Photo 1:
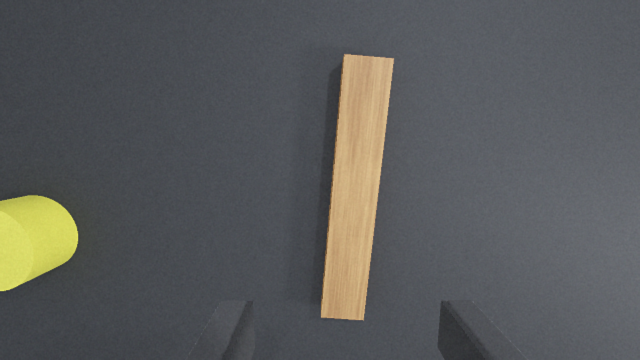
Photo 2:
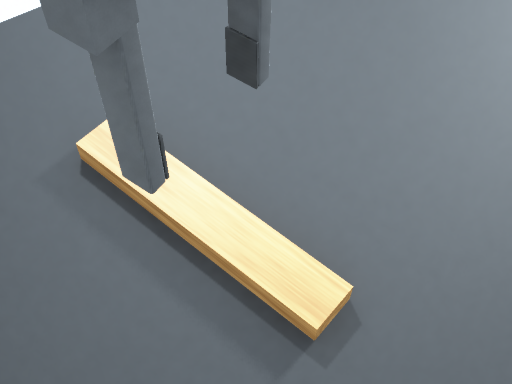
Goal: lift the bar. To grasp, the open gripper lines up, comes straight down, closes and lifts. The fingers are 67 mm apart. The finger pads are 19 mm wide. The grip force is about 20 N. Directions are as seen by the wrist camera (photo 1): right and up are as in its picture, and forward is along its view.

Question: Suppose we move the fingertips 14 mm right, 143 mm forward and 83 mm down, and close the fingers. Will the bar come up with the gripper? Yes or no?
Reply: No
